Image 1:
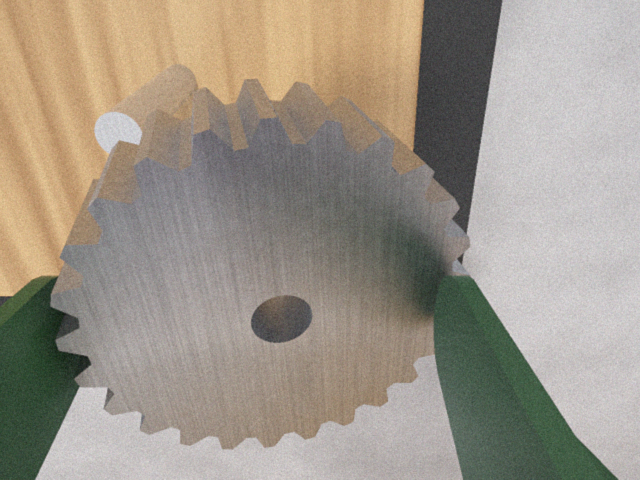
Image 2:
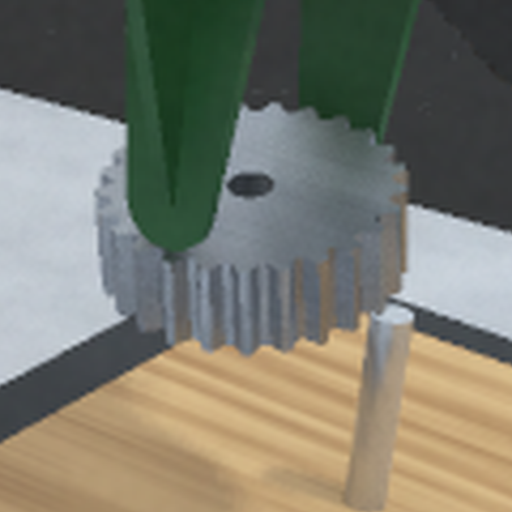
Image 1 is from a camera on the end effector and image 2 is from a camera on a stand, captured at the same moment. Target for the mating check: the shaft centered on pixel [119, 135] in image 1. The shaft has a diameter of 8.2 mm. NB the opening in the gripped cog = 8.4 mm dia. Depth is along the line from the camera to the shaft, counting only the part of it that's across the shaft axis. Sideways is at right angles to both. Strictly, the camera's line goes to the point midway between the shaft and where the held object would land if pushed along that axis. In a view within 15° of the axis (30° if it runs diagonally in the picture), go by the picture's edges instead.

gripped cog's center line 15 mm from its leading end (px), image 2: (250, 195)

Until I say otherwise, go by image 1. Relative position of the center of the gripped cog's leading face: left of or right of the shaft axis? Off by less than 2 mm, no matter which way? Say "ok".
right

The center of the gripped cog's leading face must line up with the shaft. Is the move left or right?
left
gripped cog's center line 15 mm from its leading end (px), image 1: (279, 308)
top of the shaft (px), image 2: (392, 314)
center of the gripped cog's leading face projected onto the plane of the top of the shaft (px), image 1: (271, 214)
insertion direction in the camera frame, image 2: [-0.06, 0.90, 0.43]
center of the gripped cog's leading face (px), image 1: (265, 250)
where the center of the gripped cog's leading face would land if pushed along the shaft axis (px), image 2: (245, 327)
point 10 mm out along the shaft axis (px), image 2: (399, 265)

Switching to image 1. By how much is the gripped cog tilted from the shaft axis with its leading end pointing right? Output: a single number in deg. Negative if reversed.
-11.4

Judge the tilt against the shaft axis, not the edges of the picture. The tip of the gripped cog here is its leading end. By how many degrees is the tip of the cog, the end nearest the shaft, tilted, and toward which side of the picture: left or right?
11.4° to the left
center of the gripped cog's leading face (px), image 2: (253, 265)
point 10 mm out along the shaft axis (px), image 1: (94, 157)

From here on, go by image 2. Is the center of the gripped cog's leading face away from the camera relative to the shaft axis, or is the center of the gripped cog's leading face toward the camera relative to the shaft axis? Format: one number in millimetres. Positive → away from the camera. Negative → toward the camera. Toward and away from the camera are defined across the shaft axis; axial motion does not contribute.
-14.1

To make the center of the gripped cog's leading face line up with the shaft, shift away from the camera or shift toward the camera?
away

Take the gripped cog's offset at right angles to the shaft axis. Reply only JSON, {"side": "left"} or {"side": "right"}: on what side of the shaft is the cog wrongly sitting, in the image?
{"side": "left"}

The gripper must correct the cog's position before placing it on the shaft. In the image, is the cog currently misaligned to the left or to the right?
To the left

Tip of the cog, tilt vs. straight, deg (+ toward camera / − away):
-11.2°

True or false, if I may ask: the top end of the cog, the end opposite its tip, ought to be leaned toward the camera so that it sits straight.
False
